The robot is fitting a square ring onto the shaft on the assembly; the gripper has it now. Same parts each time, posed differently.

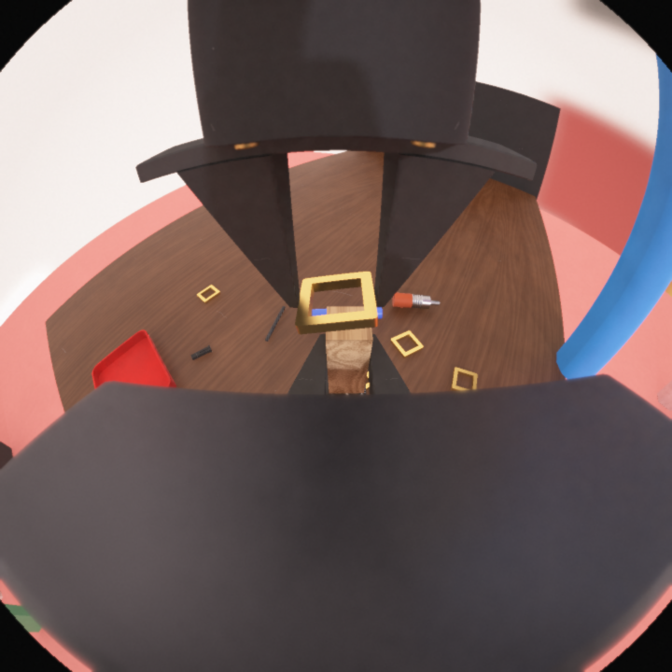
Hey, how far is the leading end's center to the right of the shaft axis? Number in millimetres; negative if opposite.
-5

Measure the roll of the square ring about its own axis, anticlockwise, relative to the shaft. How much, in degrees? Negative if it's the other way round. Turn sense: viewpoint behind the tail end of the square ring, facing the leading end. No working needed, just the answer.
0

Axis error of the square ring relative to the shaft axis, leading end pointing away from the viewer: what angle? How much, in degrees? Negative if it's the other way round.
-4

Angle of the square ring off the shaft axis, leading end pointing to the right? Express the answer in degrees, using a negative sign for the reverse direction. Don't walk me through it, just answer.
8
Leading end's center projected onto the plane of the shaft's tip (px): (337, 328)

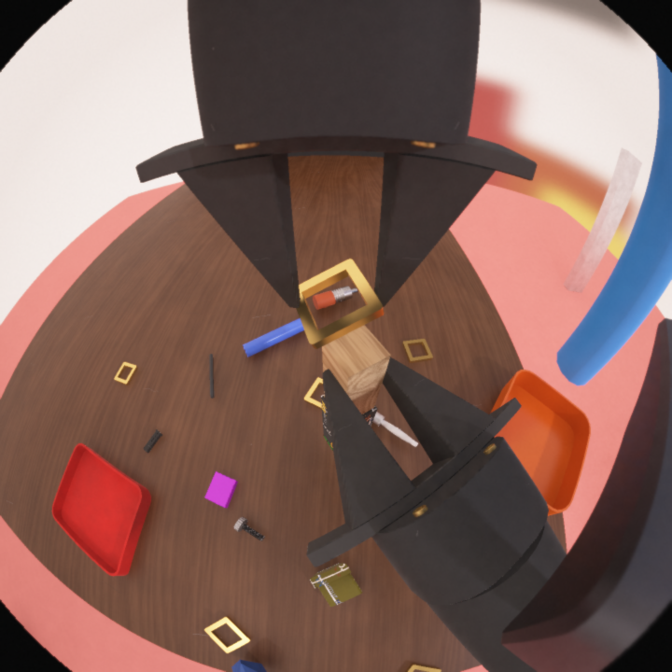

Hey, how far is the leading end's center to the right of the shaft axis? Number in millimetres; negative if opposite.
-9

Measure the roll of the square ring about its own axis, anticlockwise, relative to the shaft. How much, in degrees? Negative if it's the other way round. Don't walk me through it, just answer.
-11

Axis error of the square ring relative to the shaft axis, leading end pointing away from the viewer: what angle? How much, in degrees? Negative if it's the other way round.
14

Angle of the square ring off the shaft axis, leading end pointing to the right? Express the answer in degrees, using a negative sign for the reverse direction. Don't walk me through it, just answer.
17
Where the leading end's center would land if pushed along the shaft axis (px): (335, 323)

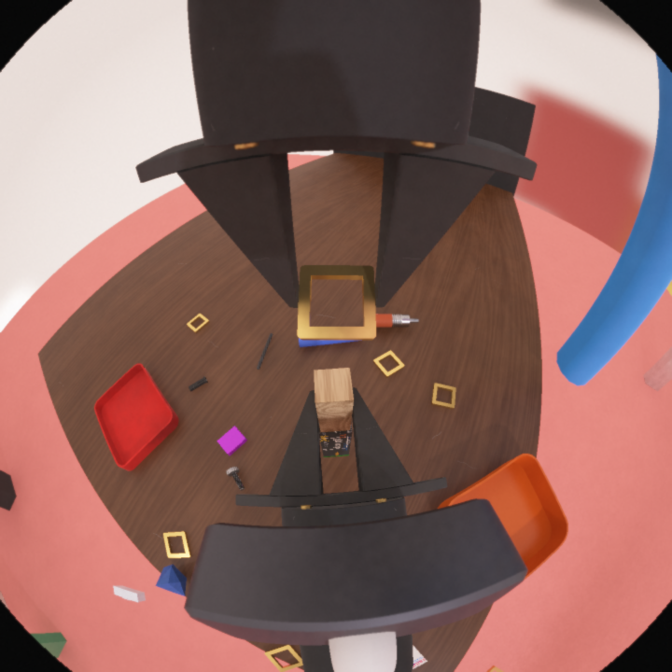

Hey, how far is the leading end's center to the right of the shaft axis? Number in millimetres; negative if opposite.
2

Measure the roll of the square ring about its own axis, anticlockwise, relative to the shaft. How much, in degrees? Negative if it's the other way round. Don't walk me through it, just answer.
-5

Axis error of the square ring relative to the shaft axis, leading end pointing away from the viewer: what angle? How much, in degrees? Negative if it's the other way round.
29

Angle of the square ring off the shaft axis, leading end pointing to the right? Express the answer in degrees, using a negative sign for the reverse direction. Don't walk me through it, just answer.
0
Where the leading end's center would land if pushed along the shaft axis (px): (337, 371)

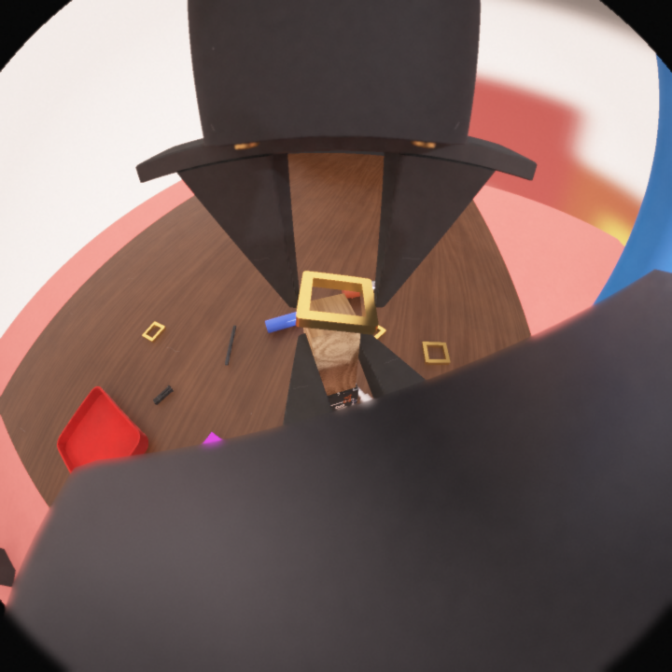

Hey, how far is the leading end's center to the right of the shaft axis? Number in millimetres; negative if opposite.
3

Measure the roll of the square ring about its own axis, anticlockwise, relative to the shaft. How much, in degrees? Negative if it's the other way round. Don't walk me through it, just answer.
-18

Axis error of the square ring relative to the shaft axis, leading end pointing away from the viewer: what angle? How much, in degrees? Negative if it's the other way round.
-3

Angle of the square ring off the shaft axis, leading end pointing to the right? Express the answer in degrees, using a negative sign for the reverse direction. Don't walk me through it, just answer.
-9
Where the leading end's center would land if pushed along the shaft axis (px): (336, 311)

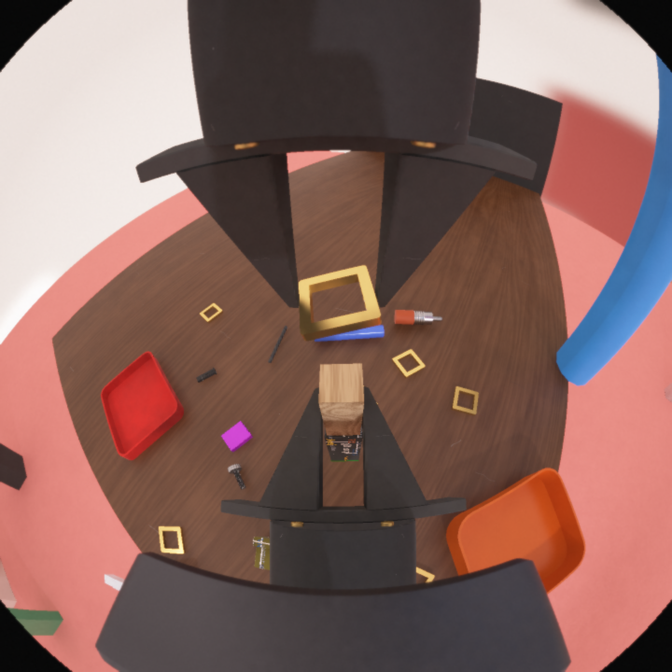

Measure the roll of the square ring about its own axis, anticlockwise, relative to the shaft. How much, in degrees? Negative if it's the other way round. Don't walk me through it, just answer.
6

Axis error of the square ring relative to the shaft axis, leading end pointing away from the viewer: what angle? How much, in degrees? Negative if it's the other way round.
3

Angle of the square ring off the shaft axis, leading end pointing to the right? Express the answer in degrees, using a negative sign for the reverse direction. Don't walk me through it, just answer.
10
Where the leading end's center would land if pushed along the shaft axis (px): (340, 352)

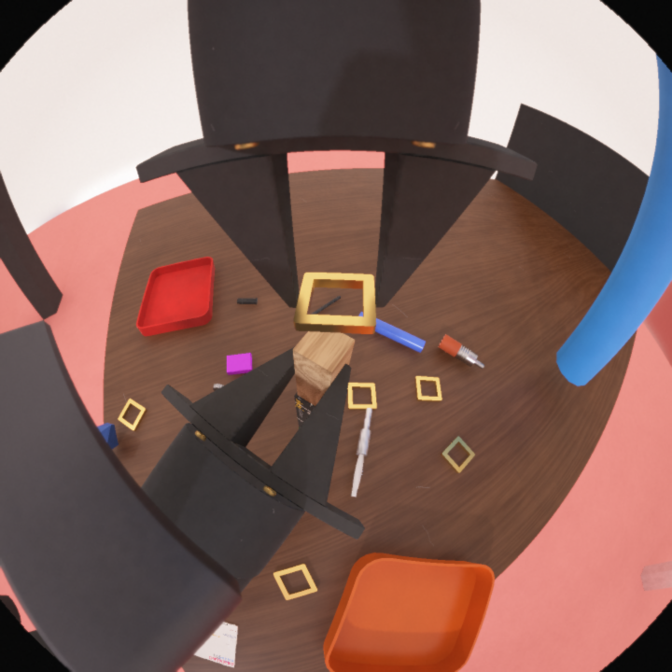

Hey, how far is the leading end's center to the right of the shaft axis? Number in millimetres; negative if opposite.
3

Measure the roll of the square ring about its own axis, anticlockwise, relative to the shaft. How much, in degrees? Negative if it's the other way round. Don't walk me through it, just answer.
27

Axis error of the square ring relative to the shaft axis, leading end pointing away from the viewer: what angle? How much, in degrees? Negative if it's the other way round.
-3

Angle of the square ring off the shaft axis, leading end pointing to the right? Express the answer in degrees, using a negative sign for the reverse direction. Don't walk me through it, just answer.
5
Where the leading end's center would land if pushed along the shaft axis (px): (333, 334)

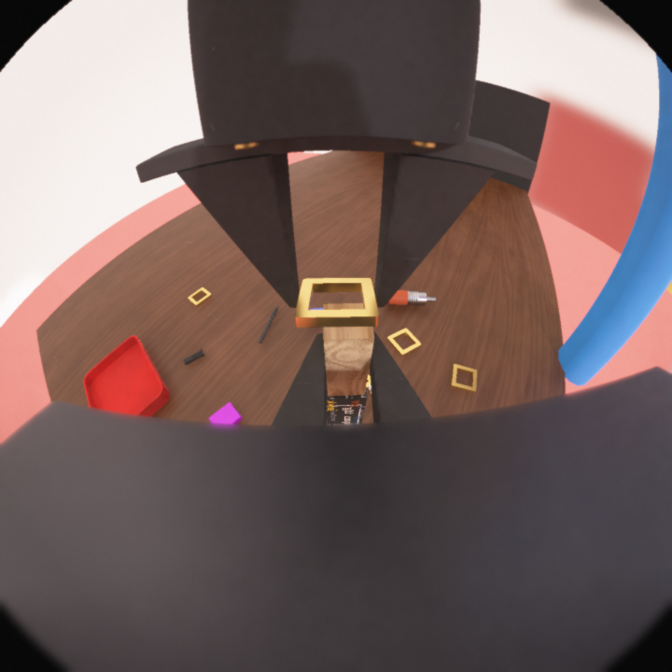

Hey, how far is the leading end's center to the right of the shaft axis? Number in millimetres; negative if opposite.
-4

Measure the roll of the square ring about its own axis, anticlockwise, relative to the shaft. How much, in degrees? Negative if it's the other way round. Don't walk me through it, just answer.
-2

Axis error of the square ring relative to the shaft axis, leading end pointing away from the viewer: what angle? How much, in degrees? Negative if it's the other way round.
-12

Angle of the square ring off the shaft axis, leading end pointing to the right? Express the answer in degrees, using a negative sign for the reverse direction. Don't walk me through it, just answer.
1
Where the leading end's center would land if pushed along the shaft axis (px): (337, 318)

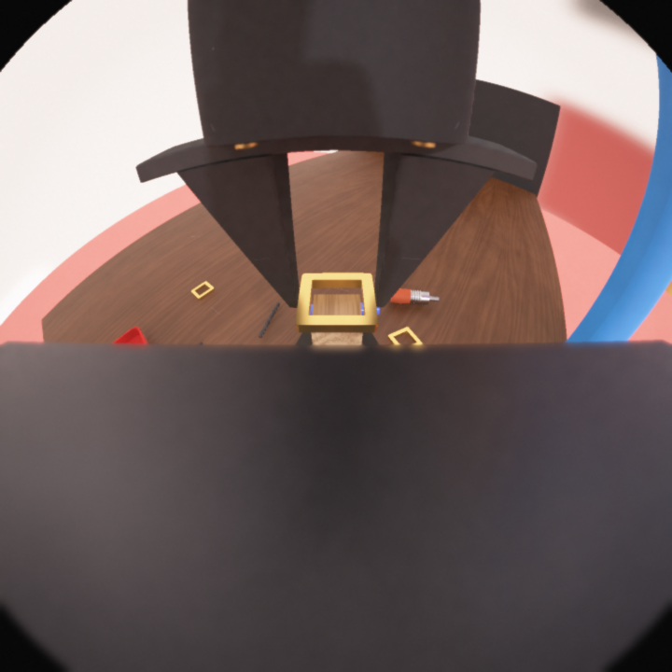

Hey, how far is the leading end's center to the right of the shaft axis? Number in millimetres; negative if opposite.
0

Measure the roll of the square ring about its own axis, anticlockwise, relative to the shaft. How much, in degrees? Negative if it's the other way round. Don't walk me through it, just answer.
0

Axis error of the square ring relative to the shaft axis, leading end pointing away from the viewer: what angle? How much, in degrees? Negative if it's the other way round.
0

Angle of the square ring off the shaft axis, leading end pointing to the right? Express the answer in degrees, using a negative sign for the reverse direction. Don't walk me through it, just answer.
0
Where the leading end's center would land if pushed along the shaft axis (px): (336, 310)
